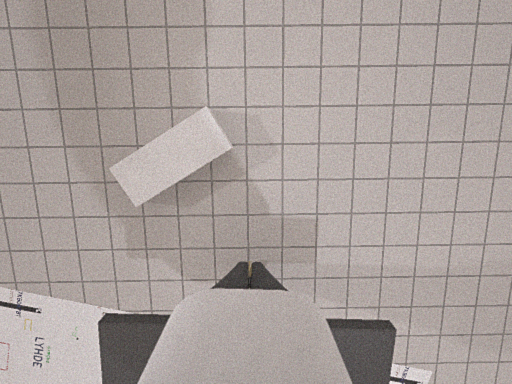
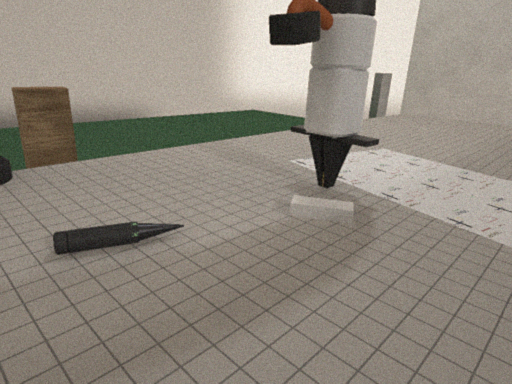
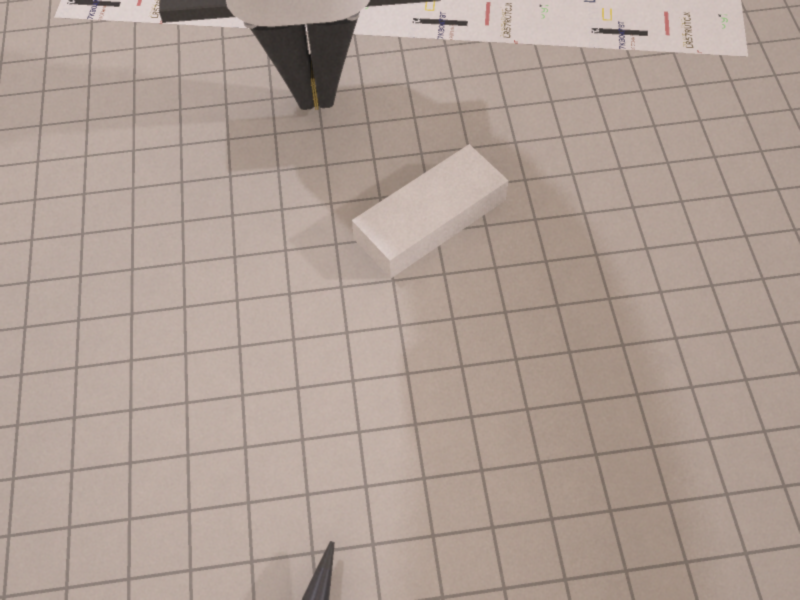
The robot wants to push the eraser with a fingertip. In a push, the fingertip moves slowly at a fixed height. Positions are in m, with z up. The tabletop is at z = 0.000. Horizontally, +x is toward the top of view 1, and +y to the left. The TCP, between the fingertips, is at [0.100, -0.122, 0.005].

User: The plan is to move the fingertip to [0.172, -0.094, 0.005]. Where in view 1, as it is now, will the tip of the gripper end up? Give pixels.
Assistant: [192, 136]

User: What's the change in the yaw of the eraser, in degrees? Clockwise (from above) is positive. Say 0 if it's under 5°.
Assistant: -42
